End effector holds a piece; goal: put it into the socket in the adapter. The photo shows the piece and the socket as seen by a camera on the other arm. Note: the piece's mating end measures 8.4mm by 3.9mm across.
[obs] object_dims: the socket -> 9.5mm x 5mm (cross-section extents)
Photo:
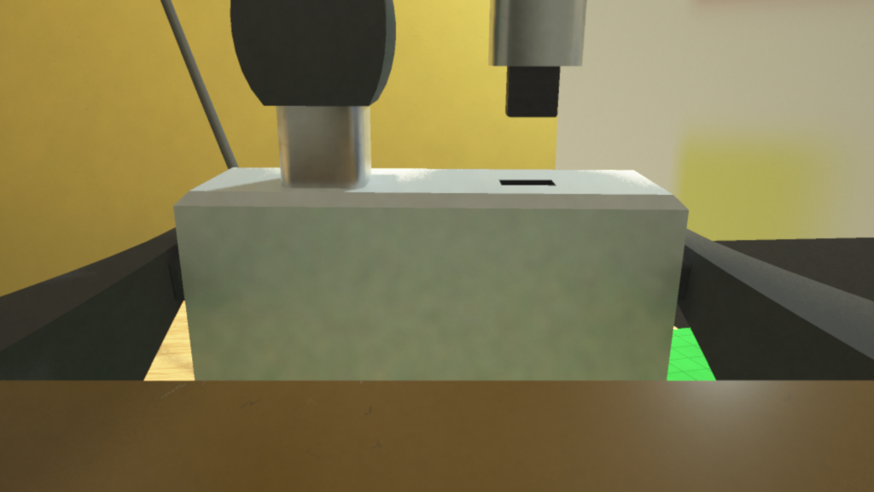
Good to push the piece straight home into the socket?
Yes. It's lined up and straight, so guide it straight in.
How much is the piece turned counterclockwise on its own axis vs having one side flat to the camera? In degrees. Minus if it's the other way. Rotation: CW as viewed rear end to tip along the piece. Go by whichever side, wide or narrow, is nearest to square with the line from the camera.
8
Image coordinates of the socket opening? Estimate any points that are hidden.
(526, 182)
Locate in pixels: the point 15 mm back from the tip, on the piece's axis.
(535, 23)
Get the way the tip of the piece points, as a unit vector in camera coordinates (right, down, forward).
[0.00, 0.96, 0.29]
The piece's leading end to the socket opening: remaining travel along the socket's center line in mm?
11.5 mm
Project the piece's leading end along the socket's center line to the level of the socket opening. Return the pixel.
(527, 182)
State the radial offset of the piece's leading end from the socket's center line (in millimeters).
0.1 mm
